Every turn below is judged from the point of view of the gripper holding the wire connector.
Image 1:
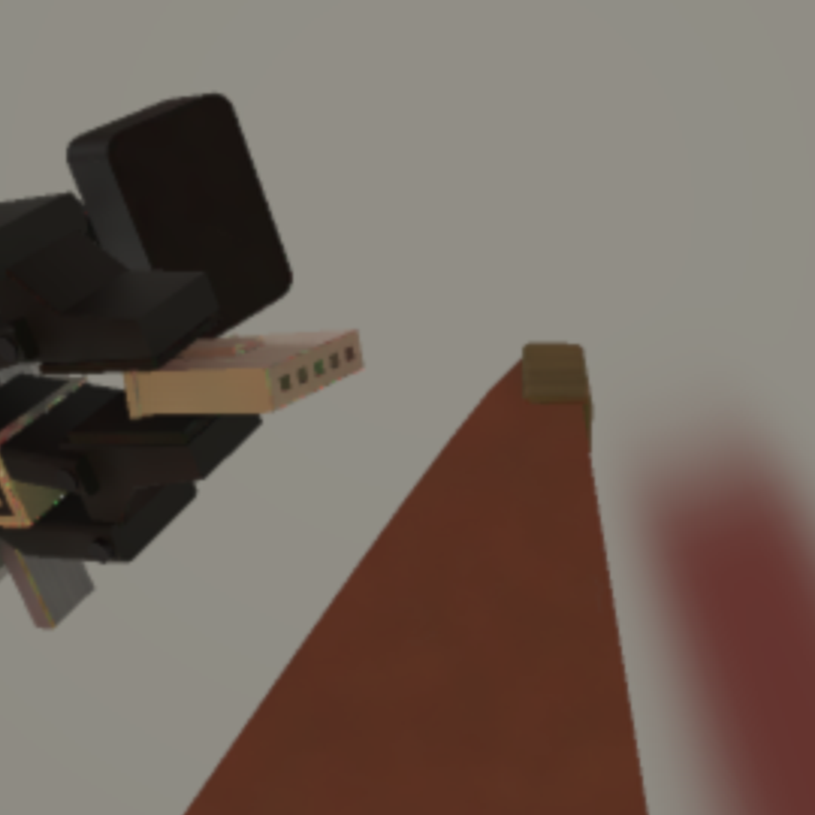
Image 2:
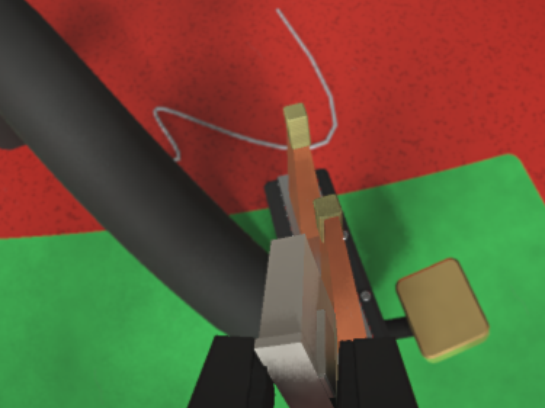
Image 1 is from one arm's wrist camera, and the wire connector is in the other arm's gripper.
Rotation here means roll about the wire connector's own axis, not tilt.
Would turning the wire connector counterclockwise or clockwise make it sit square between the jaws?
Clockwise

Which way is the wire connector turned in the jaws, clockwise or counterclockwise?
Counterclockwise
